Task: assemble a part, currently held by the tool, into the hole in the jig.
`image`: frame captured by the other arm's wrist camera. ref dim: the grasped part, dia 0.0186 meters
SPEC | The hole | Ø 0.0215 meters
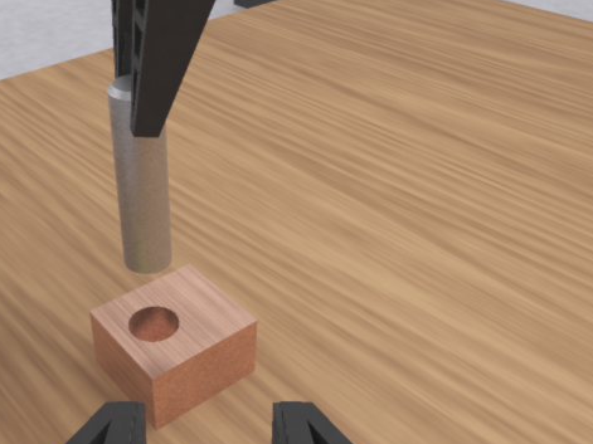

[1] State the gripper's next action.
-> It's lined up and straight, so push it straight in.
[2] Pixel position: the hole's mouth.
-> (153, 323)
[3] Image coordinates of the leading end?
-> (148, 262)
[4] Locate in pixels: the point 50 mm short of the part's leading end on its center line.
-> (140, 148)
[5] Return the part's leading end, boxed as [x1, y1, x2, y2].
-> [129, 251, 167, 274]
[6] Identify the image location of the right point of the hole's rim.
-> (179, 321)
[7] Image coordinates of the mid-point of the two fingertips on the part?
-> (136, 114)
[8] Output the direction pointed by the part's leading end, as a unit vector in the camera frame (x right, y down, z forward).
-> [0.00, 0.81, 0.59]
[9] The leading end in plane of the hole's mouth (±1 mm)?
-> No
